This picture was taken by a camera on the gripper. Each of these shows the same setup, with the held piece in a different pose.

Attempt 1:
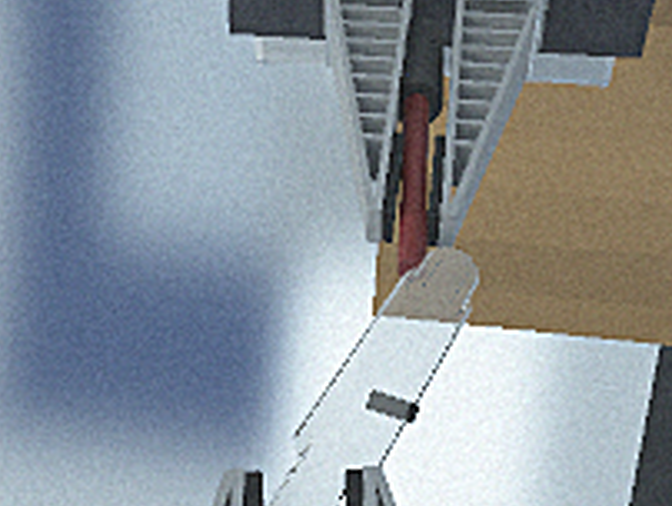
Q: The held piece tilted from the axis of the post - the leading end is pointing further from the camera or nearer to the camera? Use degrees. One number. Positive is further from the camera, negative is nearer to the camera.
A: 6

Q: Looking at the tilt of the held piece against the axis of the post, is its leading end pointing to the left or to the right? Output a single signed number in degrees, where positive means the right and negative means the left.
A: 20

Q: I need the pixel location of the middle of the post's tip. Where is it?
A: [412, 269]

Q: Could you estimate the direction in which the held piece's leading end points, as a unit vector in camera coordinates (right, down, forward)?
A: [0.43, -0.57, 0.70]

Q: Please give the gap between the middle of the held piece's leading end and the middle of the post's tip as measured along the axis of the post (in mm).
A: 3.1 mm

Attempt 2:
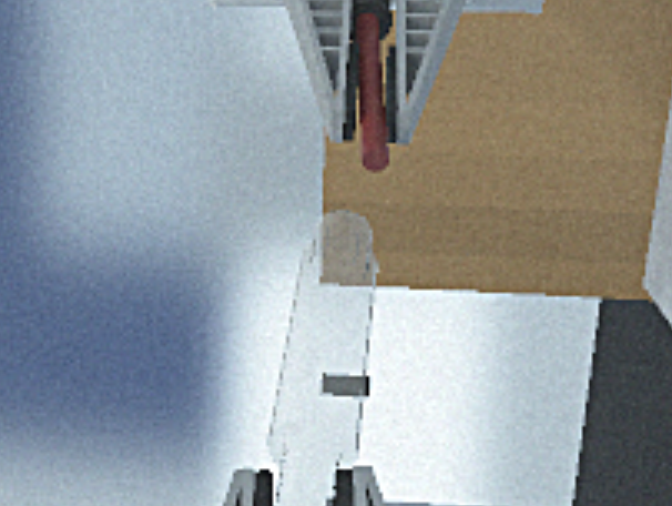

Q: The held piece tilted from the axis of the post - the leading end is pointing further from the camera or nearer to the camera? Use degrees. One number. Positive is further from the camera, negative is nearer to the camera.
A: 0

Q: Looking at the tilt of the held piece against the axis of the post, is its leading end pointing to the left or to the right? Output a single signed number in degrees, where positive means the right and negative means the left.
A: 6

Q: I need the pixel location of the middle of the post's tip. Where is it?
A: [375, 160]

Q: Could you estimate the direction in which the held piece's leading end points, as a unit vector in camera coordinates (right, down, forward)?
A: [0.12, -0.69, 0.71]

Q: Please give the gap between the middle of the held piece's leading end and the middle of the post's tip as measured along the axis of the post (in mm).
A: 24.6 mm

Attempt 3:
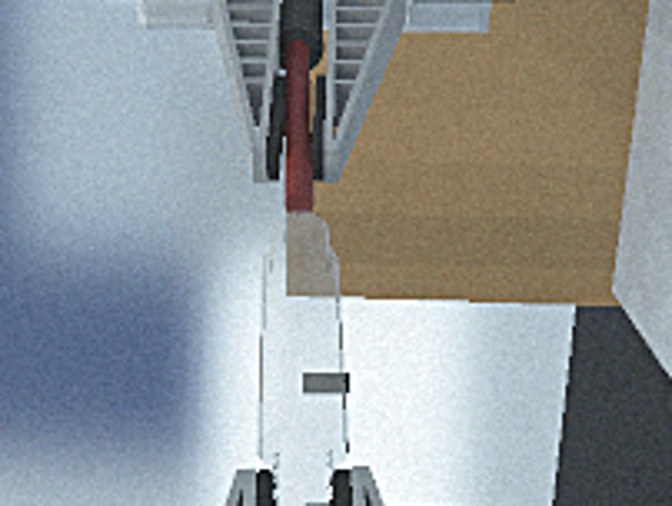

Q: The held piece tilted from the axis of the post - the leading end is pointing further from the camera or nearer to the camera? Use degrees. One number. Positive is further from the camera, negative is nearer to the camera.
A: 0

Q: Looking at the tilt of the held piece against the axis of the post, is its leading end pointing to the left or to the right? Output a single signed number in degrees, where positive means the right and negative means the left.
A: 0

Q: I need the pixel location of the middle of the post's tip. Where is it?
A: [299, 203]

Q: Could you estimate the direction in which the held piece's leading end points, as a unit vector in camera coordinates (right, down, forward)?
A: [-0.01, -0.69, 0.72]

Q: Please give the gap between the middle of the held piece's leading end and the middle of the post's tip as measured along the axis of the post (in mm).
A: 8.3 mm

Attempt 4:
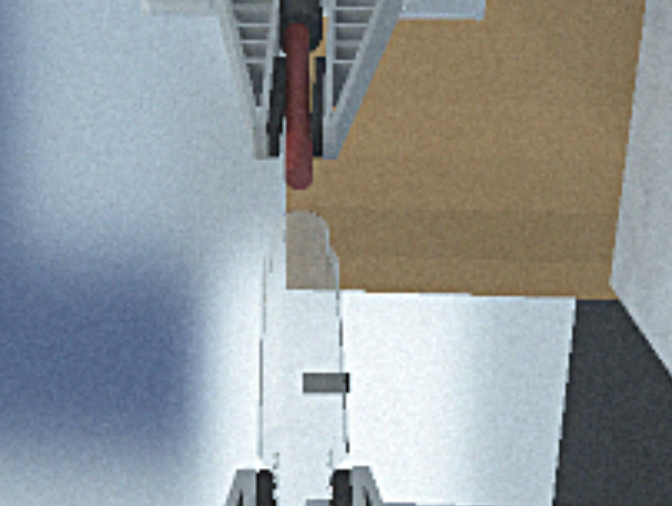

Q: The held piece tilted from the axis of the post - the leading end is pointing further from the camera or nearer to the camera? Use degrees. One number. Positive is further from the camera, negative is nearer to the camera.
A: 0

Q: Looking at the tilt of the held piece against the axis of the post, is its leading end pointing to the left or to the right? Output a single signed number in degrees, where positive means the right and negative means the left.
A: 0

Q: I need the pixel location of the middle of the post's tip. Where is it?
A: [299, 178]

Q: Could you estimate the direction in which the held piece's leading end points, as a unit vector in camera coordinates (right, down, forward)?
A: [-0.01, -0.69, 0.72]

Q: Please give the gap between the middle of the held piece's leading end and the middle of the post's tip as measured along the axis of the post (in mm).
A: 16.1 mm

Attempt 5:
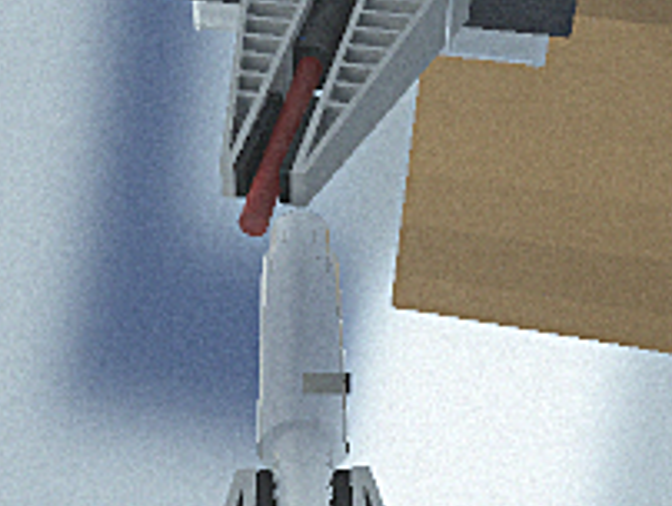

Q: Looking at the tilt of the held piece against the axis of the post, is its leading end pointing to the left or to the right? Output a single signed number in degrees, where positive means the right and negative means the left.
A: -11

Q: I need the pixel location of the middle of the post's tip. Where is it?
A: [253, 224]

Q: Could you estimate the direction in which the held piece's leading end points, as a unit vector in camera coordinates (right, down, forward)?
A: [-0.01, -0.69, 0.72]

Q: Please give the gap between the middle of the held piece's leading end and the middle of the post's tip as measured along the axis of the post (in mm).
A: 1.1 mm

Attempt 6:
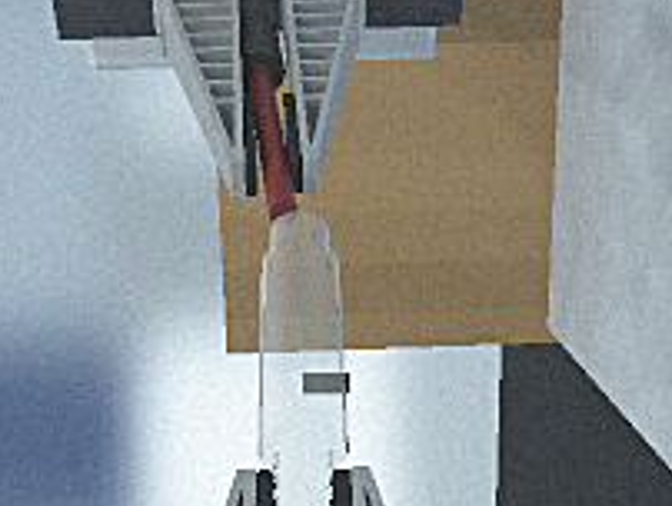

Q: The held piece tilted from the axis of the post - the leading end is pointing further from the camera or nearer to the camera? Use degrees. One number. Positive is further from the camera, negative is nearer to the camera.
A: -3

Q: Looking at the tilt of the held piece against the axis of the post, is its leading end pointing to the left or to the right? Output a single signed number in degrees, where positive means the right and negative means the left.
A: 6

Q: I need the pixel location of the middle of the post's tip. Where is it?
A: [283, 212]

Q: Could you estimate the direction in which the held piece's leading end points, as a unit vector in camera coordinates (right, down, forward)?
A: [-0.01, -0.69, 0.72]

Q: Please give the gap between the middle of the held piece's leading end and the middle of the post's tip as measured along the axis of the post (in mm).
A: 6.6 mm

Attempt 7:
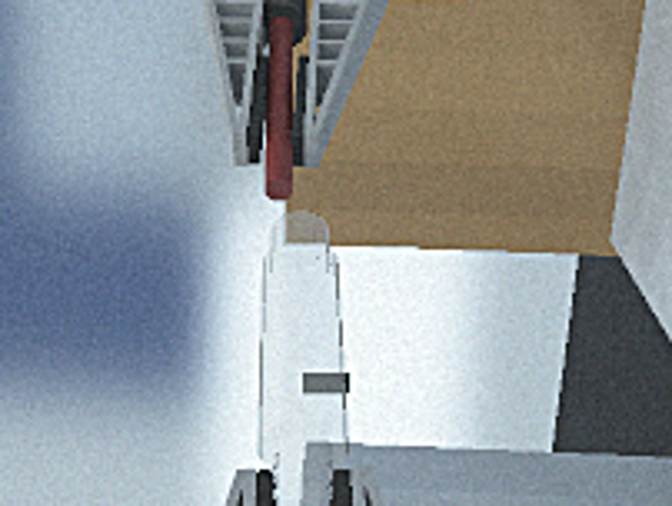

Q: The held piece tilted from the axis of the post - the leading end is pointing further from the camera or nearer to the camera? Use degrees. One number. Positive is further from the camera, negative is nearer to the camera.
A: 4

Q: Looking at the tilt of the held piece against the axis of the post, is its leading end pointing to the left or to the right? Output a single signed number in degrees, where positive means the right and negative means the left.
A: 0

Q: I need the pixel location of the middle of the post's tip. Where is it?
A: [278, 190]

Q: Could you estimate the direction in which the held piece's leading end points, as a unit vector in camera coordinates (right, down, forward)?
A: [-0.01, -0.69, 0.72]

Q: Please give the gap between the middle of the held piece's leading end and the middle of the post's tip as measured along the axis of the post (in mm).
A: 11.8 mm

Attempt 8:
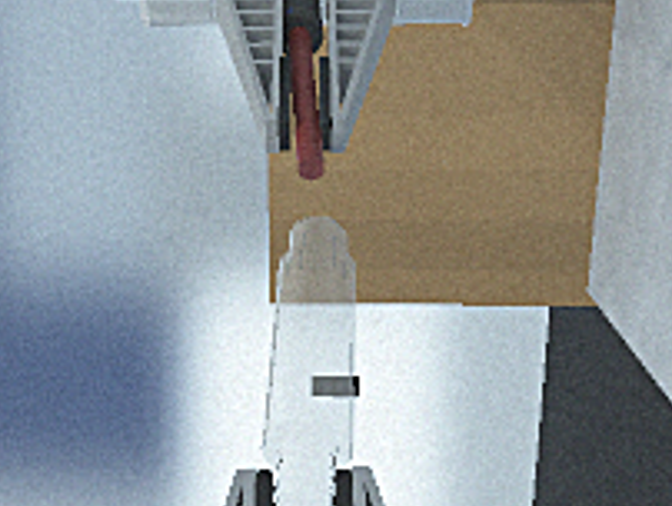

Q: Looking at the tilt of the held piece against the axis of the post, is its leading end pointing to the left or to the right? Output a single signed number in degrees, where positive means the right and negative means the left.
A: 5

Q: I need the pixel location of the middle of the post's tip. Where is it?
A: [311, 169]

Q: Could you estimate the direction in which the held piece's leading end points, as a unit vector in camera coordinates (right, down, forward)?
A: [0.04, -0.68, 0.73]

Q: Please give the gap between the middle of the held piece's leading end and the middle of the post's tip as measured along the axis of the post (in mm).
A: 25.6 mm
